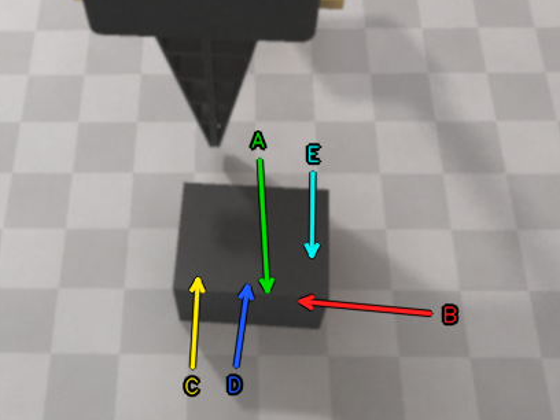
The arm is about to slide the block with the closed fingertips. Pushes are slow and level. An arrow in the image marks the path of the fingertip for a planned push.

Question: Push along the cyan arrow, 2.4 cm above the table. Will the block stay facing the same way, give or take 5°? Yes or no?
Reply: No
